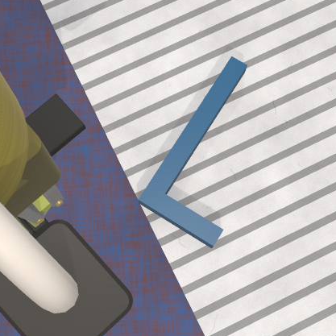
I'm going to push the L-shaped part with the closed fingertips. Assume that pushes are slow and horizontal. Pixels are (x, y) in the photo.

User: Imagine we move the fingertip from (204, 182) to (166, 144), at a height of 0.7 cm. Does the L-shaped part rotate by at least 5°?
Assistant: Yes
